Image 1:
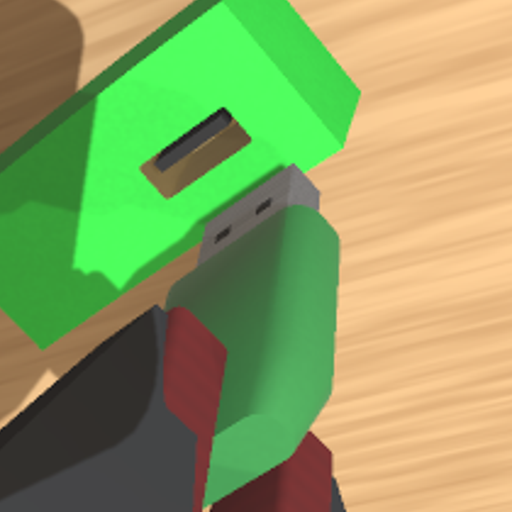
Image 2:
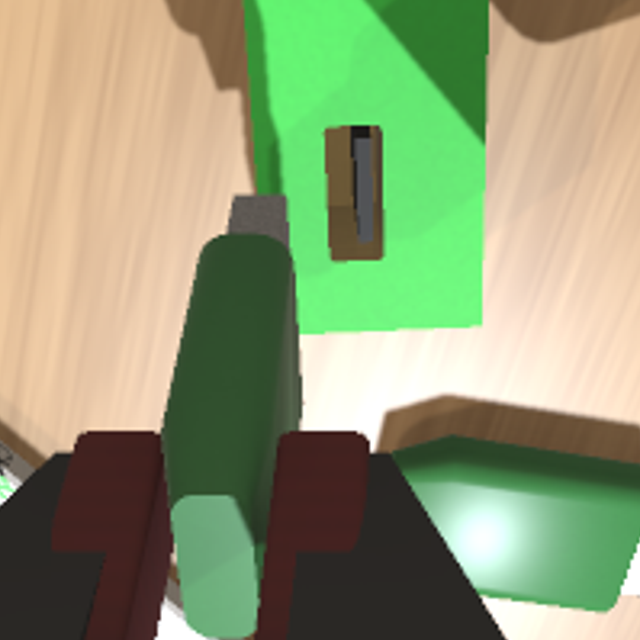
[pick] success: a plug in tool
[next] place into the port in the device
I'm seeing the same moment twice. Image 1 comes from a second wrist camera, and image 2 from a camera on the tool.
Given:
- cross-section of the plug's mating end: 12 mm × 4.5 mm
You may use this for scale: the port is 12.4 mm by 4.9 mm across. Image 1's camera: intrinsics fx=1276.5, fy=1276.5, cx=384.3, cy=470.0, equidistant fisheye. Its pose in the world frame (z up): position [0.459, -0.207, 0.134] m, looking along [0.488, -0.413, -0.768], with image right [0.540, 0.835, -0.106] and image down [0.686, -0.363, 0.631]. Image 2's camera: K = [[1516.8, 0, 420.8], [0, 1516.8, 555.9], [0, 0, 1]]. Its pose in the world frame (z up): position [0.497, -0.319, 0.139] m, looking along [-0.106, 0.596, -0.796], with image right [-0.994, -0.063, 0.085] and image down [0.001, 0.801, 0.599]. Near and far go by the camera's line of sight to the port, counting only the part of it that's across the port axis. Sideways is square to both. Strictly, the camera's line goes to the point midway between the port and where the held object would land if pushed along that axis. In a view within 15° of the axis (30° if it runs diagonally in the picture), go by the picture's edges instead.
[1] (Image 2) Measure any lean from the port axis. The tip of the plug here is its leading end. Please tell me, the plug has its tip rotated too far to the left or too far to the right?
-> Too far to the right.
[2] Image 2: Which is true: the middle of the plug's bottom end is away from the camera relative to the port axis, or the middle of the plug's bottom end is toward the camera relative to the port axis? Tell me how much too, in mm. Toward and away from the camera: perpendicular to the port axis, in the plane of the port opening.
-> 4 mm away
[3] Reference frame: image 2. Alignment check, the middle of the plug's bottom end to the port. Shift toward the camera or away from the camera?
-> toward
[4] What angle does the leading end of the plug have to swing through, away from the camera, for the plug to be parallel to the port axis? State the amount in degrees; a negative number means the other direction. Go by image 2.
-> 3.9
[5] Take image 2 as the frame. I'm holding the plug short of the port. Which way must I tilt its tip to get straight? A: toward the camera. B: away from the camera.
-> B
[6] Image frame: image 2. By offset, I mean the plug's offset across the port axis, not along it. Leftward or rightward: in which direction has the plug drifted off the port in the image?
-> Leftward
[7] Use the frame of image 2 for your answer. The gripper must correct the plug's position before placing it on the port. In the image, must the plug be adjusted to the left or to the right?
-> To the right
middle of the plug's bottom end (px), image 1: [262, 208]
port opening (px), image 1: [194, 154]
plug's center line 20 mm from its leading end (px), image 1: [245, 316]
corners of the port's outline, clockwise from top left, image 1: [137, 167], [223, 105], [253, 140], [166, 201]
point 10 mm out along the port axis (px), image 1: [171, 197]
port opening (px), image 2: [354, 195]
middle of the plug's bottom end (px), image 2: [264, 256]
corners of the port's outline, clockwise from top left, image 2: [323, 126], [381, 124], [384, 259], [329, 262]
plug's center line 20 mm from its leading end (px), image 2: [244, 390]
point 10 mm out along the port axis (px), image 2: [361, 245]
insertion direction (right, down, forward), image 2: [-0.09, -0.60, 0.80]
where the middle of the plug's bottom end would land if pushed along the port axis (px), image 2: [264, 238]
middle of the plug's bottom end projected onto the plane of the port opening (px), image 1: [268, 192]
